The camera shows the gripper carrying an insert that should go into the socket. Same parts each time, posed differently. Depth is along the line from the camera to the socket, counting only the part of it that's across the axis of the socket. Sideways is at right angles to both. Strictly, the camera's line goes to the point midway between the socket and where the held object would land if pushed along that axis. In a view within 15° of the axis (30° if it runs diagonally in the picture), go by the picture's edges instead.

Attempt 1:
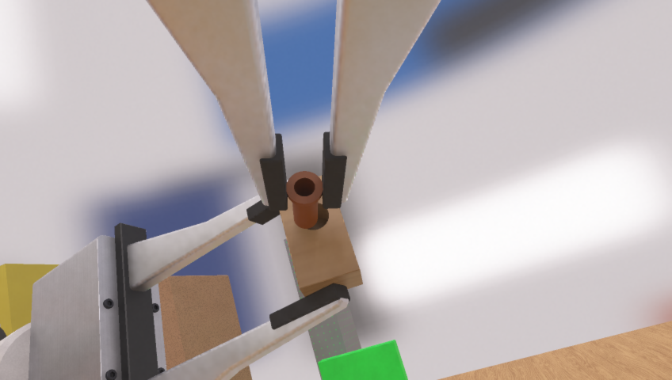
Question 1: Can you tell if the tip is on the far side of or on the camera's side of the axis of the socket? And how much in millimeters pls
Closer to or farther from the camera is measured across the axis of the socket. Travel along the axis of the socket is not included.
Camera's side, 1.2 mm
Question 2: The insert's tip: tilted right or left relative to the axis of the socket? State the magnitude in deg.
Left, 8°
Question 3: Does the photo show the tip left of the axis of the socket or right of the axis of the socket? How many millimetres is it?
Left, 3.2 mm

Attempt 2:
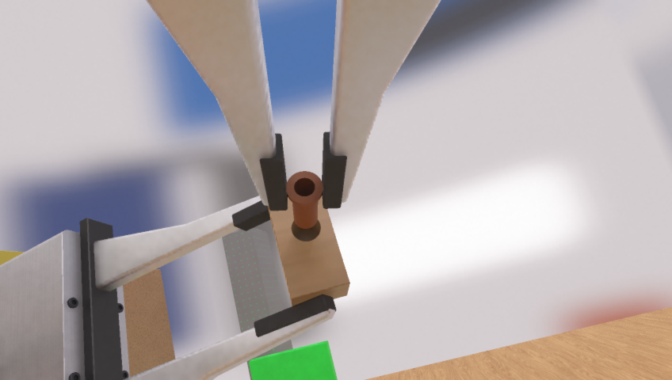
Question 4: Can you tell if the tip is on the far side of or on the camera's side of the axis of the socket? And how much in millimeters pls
0.0 mm
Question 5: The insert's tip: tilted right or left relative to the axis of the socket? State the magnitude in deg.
0°
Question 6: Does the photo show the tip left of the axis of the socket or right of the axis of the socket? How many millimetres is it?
0.0 mm

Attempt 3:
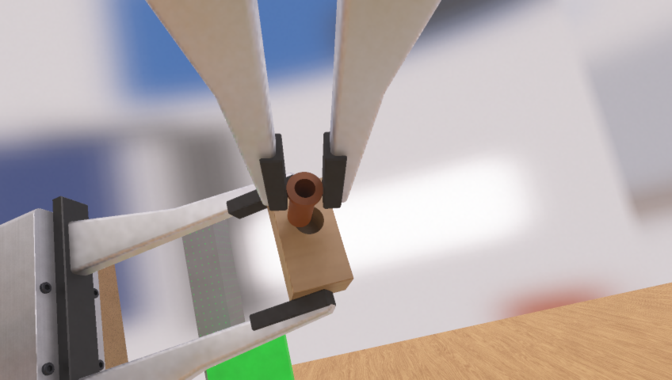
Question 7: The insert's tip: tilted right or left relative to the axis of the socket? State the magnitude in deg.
0°
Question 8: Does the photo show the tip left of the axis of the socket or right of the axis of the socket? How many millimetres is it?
Left, 3.9 mm

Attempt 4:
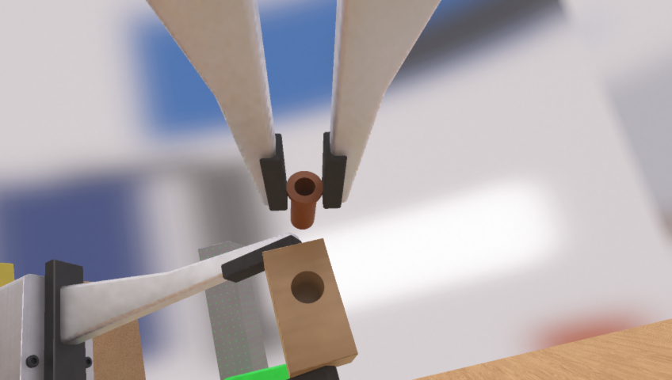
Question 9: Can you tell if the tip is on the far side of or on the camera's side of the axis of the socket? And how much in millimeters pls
Far side, 25.9 mm
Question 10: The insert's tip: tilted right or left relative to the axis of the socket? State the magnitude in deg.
0°
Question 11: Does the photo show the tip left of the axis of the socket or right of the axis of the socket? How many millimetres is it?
Left, 4.3 mm

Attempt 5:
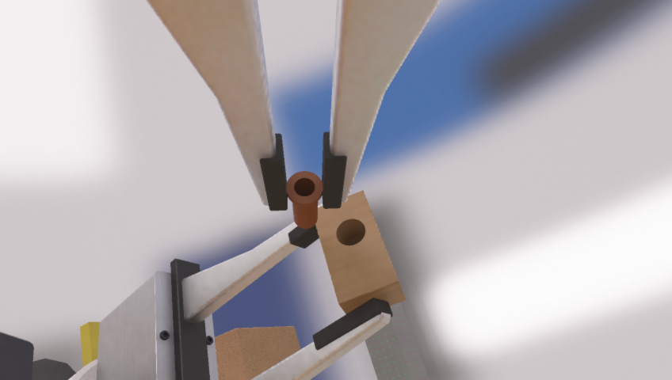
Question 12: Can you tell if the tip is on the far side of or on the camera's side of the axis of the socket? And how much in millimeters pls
Far side, 8.4 mm
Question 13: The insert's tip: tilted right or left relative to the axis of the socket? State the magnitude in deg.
Left, 13°
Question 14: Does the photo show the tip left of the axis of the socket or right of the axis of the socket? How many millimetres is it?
Left, 12.2 mm

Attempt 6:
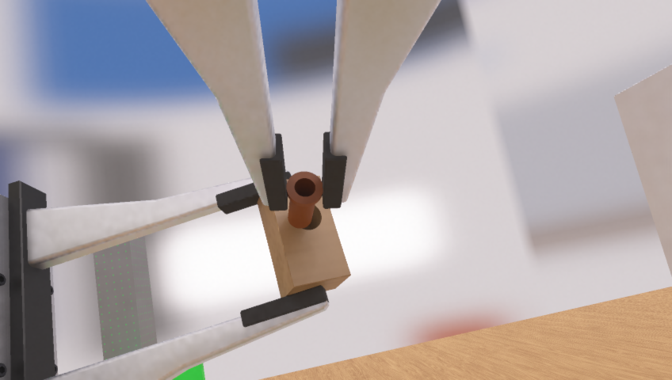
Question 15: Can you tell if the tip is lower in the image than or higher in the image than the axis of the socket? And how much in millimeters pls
Lower, 1.7 mm
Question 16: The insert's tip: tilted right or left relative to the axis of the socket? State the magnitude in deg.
Right, 11°
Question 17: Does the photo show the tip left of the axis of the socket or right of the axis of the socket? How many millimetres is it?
Left, 3.2 mm

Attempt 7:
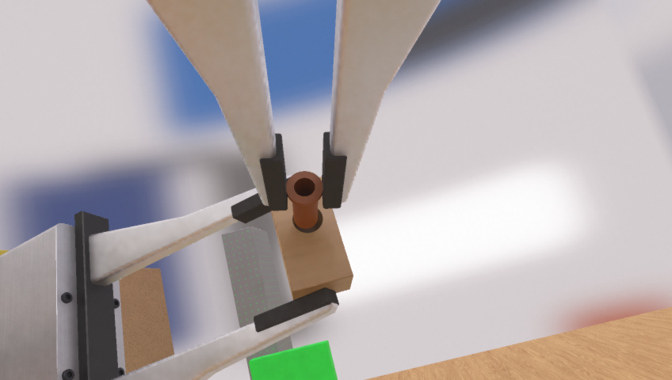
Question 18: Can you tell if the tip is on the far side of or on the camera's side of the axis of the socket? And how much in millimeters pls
Camera's side, 0.4 mm
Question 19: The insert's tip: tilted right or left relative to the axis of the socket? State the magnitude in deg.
0°
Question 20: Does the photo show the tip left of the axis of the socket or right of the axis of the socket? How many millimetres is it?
Left, 0.7 mm

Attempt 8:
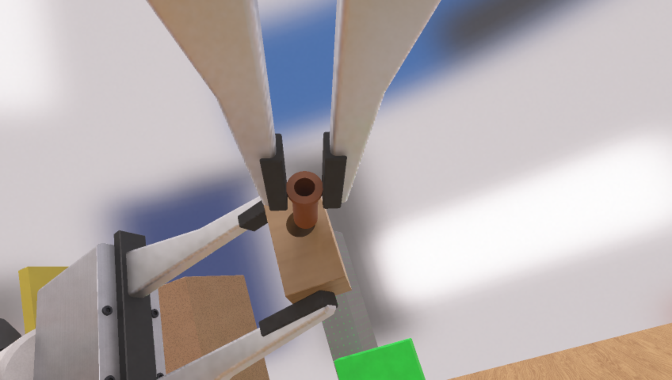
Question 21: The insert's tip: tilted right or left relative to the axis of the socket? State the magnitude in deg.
Left, 10°
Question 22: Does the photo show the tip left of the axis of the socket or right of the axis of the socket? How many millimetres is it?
Right, 2.6 mm
